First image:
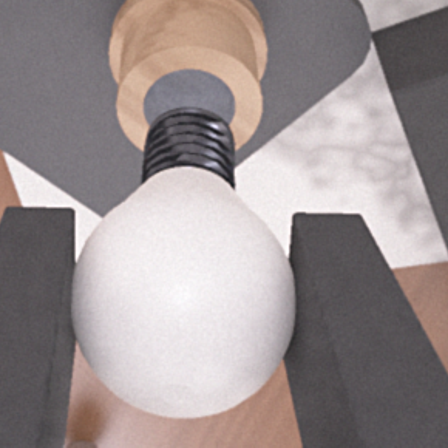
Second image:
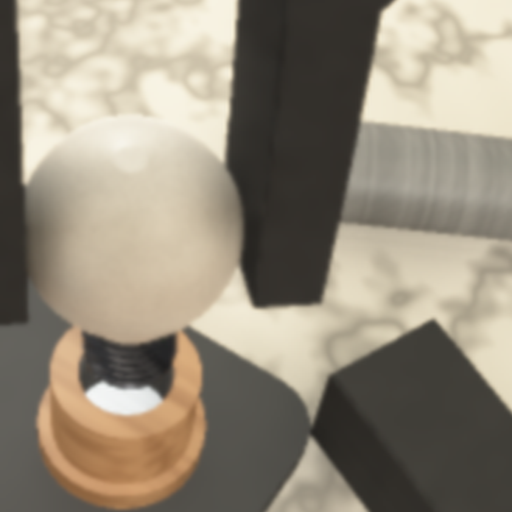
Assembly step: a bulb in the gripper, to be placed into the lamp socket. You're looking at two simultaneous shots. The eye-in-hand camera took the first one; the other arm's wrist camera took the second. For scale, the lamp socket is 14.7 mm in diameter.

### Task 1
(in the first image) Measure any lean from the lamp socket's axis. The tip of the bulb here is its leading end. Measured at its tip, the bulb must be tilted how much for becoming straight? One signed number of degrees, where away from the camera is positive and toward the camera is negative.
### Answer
+3°
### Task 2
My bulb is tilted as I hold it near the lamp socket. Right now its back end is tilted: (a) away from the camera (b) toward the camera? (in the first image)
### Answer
a
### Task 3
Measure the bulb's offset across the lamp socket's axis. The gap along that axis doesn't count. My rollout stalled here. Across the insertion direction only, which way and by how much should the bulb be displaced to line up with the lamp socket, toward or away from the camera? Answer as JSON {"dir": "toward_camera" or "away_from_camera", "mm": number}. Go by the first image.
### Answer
{"dir": "toward_camera", "mm": 0.9}
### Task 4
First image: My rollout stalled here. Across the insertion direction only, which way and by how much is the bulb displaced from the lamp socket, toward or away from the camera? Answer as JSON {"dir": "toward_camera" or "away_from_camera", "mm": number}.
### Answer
{"dir": "away_from_camera", "mm": 0.9}
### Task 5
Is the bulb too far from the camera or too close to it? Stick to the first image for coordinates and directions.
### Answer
Too far from the camera, by 0.9 mm.
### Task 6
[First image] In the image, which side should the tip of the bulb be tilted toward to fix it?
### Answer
Left
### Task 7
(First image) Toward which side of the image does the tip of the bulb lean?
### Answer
Right
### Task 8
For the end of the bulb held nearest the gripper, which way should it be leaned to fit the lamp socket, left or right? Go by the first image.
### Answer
right
